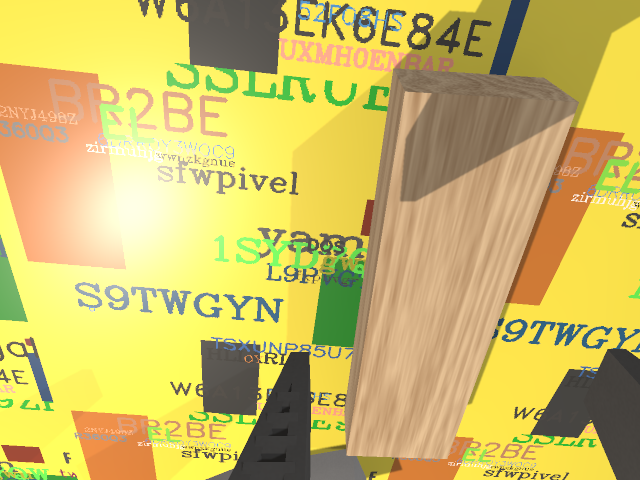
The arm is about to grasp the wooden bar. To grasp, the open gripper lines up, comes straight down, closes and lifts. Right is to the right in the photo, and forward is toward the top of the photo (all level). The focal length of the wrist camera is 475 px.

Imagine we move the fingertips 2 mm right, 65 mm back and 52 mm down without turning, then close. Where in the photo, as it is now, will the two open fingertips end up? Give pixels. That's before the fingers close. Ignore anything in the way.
(319, 382) and (481, 380)

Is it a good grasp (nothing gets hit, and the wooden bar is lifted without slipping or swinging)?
Yes

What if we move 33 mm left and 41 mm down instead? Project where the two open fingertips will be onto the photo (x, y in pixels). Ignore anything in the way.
(200, 267) and (416, 265)
